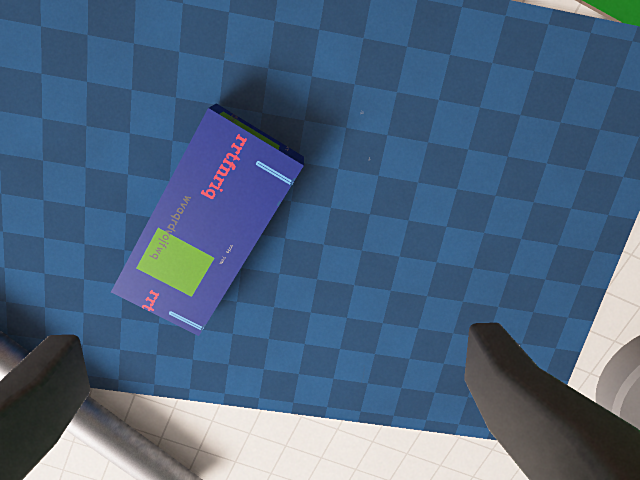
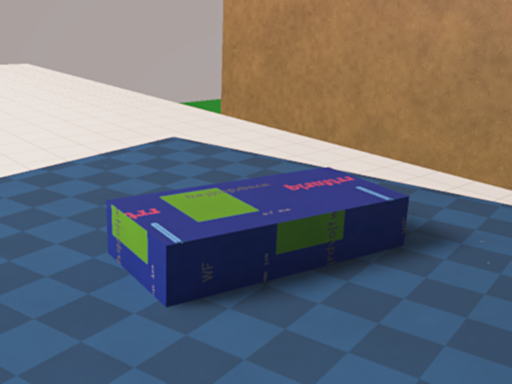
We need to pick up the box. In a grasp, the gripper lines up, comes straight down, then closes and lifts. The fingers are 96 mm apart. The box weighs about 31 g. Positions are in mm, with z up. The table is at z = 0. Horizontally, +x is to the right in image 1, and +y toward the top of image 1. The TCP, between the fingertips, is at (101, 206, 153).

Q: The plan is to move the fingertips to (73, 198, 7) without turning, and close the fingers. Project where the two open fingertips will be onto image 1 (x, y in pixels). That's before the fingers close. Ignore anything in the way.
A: (148, 215) and (331, 211)

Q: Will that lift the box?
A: No

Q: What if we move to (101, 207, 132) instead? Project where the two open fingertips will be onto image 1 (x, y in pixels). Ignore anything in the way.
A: (114, 317) and (446, 308)
